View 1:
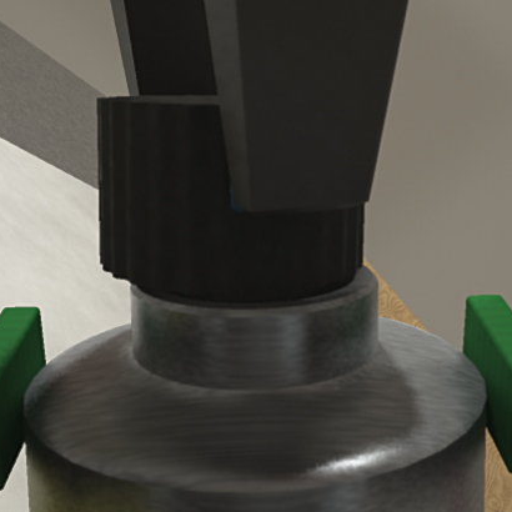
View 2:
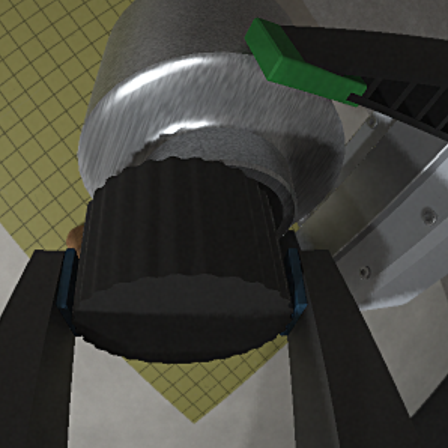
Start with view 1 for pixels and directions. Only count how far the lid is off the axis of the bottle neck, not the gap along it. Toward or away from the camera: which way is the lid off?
Away from the camera
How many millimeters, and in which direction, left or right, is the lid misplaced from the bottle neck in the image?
3.7 mm, left
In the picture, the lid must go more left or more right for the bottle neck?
More right
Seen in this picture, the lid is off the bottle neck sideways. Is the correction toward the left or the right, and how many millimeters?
Toward the right, 3.7 mm
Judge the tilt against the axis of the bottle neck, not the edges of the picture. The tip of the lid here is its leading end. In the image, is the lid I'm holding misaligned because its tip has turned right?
No
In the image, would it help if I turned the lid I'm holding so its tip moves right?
Yes
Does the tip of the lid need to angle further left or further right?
Further right
